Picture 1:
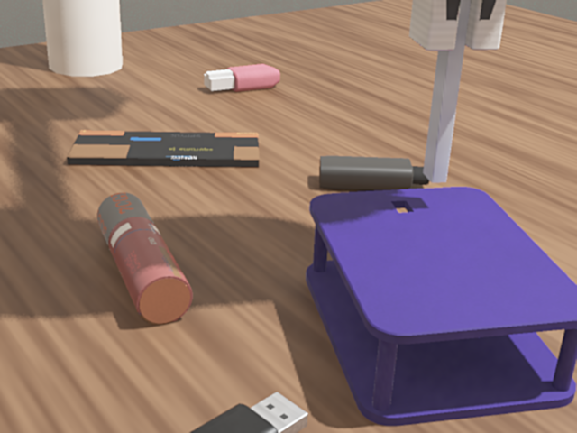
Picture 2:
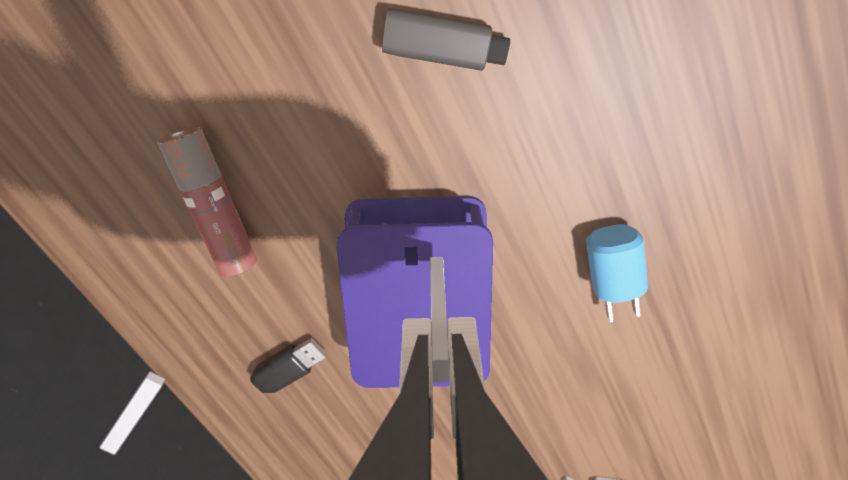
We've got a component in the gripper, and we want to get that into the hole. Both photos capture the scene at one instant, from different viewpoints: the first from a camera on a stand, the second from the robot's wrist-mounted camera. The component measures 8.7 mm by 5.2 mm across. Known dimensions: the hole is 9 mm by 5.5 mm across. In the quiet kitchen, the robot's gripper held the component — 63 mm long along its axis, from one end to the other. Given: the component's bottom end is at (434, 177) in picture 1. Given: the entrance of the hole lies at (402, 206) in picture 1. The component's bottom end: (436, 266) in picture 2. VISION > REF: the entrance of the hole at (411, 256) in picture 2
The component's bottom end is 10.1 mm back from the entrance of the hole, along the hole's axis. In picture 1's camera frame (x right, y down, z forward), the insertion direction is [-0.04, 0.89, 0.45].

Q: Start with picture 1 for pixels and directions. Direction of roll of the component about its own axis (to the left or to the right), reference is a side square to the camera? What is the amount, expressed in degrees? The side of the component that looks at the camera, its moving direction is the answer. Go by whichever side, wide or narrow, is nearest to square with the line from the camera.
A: Right, 24°
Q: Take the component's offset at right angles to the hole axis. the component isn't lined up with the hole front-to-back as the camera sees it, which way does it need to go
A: forward, toward the camera
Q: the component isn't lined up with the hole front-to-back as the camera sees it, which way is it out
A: back, away from the camera
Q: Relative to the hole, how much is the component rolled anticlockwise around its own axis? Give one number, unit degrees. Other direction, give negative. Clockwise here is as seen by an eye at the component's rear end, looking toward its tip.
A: 0
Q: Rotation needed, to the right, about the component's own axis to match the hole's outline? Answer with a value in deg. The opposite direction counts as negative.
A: 0
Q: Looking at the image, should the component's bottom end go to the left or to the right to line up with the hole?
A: Left
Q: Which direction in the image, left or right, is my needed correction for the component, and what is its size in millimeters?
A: Left, 9.5 mm
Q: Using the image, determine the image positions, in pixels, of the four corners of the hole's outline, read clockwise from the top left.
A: (390, 201), (405, 200), (414, 211), (398, 212)
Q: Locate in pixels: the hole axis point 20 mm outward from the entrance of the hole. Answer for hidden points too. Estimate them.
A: (408, 151)
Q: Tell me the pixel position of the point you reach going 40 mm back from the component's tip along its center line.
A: (449, 61)
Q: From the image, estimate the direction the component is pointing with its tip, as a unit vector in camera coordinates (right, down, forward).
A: [-0.04, 0.89, 0.45]
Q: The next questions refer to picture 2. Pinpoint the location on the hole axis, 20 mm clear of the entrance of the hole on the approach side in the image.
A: (410, 281)
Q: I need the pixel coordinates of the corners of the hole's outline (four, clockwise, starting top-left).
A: (404, 246), (417, 246), (418, 265), (405, 265)
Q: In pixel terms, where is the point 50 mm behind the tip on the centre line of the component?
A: (439, 344)
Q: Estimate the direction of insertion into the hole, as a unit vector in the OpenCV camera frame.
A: [0.00, -0.46, 0.89]
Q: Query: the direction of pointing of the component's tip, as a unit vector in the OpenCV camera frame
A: [0.00, -0.46, 0.89]
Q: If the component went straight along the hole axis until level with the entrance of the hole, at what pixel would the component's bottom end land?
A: (436, 254)
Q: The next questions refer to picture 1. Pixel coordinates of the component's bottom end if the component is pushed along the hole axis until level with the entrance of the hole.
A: (430, 204)
